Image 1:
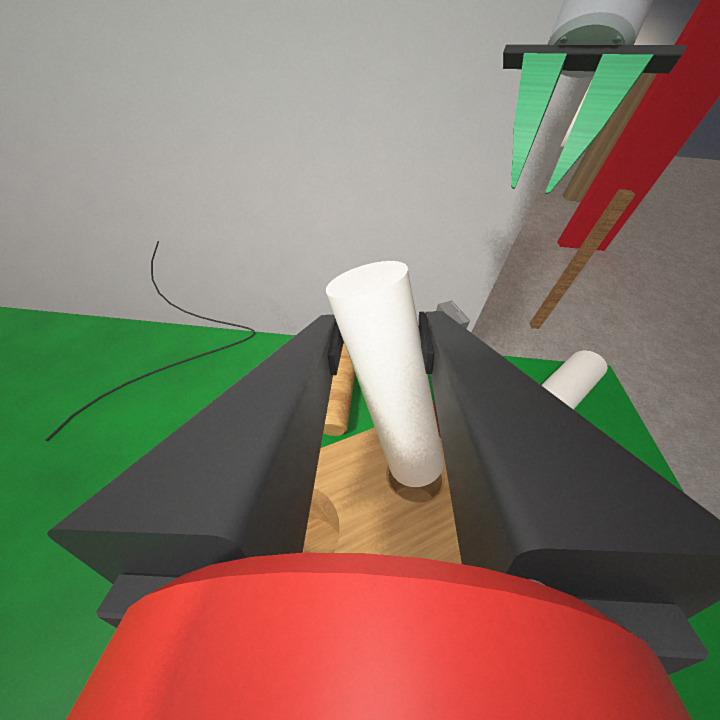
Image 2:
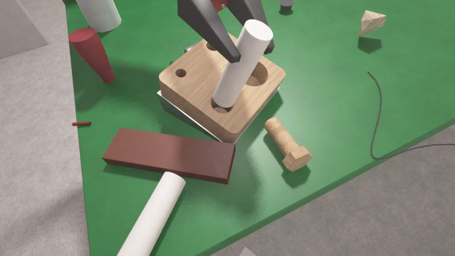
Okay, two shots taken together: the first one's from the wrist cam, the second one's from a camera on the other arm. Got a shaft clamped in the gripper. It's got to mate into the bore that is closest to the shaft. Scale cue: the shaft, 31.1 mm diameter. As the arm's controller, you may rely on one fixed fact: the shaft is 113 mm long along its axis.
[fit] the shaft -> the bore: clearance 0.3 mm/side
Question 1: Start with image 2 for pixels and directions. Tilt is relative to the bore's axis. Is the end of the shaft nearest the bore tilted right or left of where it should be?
left
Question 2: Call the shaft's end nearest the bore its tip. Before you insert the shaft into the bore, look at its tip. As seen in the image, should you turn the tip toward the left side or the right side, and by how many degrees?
The right side, 8 degrees
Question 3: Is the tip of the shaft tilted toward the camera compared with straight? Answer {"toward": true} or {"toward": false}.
{"toward": true}
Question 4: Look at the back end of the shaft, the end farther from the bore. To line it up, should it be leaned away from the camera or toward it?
Toward it
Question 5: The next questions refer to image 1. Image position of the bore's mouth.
[415, 474]
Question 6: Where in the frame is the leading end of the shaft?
[415, 461]
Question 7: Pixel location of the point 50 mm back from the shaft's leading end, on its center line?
[399, 400]
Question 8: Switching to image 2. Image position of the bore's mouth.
[222, 103]
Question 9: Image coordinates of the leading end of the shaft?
[223, 98]
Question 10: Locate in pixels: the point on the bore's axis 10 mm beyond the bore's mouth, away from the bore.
[223, 99]
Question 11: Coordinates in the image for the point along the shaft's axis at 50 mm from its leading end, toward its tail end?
[236, 73]
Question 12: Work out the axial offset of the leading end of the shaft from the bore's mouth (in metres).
0.0122 m
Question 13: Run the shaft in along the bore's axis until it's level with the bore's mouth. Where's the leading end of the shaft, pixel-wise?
[222, 103]
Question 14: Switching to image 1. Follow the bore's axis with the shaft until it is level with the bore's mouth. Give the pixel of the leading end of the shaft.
[415, 474]
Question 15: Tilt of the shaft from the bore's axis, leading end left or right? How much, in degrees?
Right, 11°
